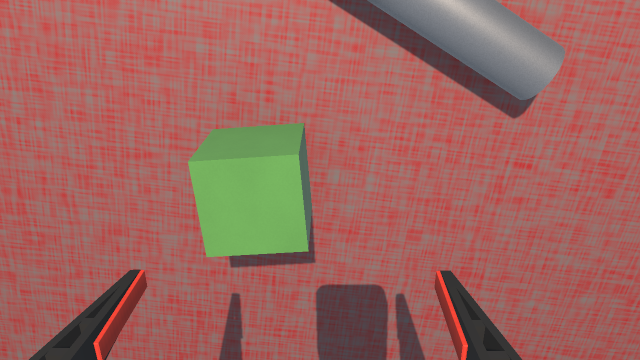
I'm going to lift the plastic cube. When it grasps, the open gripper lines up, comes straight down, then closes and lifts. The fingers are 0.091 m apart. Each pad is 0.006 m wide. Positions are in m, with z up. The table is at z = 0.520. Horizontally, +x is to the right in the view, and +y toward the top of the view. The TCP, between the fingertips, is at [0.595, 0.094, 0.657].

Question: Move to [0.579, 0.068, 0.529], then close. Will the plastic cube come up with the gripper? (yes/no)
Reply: yes
